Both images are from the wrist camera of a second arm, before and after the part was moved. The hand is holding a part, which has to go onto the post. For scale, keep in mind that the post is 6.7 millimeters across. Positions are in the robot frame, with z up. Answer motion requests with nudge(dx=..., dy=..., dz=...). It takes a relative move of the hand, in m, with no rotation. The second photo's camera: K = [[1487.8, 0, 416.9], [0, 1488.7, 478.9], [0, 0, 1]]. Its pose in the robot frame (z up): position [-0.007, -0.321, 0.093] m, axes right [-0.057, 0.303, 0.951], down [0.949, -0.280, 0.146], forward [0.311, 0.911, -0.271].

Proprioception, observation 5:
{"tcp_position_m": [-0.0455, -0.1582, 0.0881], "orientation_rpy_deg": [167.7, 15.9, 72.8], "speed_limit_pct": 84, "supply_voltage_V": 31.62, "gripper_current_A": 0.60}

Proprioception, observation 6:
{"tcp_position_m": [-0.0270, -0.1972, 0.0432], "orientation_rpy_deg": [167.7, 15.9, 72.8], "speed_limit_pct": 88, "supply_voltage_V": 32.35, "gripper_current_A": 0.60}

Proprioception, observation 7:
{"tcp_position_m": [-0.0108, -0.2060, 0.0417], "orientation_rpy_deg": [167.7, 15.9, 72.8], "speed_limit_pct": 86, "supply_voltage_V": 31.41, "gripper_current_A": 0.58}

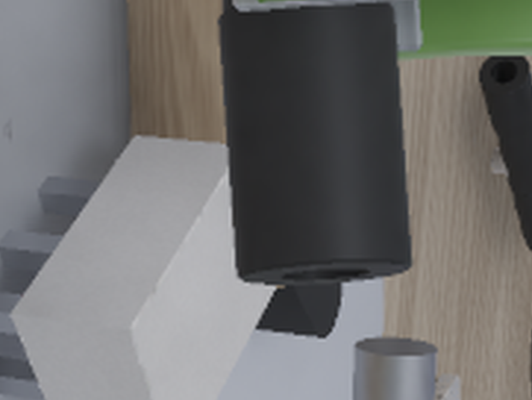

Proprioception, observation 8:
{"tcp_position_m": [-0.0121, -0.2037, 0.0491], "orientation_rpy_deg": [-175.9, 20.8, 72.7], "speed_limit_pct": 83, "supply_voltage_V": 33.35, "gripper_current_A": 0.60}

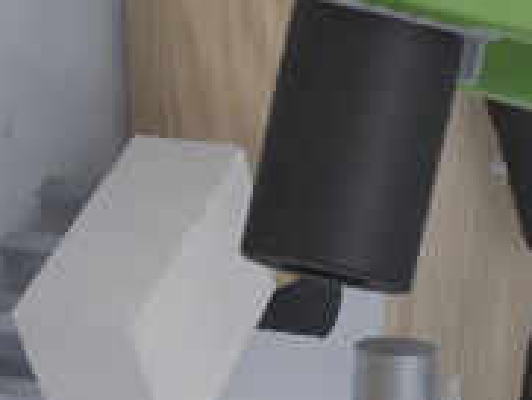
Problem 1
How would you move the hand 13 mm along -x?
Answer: nudge(dx=-0.0130, dy=0.0000, dz=0.0000)
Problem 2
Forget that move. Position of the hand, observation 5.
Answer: [-0.0455, -0.1582, 0.0881]
